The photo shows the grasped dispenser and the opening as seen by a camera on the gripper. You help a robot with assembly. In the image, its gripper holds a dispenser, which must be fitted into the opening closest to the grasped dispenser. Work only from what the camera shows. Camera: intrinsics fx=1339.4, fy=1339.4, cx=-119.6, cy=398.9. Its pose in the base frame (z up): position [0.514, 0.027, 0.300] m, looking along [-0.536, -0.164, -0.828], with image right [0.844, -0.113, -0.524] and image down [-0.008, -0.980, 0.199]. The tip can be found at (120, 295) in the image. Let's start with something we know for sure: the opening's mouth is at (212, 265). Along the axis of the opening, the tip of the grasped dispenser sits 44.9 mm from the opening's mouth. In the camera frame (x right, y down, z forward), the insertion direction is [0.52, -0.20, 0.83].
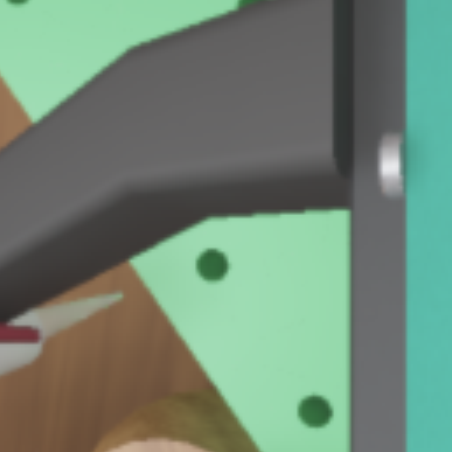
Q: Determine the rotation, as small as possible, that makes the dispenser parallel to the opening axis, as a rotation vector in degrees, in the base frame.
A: [0, 0, 0]

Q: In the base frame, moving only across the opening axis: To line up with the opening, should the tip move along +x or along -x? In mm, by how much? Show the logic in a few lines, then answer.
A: Move down in the image ≈ 0.5 mm, along [0.27, -0.96, 0.00]
Move farther from the camera ≈ -0.1 mm, along [-0.96, -0.27, 0.00]
x: 0.5 × 0.27 + -0.1 × -0.96 = 0.2 mm
Answer: +x, 0.2 mm

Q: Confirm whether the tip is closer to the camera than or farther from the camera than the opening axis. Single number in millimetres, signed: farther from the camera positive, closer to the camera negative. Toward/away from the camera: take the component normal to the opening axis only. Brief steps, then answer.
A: Tip at (120, 295), opening at (212, 265)
Gap along the axis ≈ 44.9 mm
Pushed straight in, it lands at (210, 263)
Its miss has a component of 0.8 px farther from the camera
Scale that way ≈ 5.26 px/mm
Offset = 0.8 / 5.26 = 0.2 mm
Answer: 0.2

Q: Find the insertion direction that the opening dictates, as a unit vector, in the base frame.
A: [0.00, 0.00, -1.00]

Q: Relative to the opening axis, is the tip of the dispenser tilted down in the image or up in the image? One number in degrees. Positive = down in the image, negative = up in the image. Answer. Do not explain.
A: 0

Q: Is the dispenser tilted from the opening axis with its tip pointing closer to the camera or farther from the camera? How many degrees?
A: 0°
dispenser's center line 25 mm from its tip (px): (54, 318)
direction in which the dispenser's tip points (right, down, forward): [0.52, -0.20, 0.83]
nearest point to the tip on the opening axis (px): (122, 298)
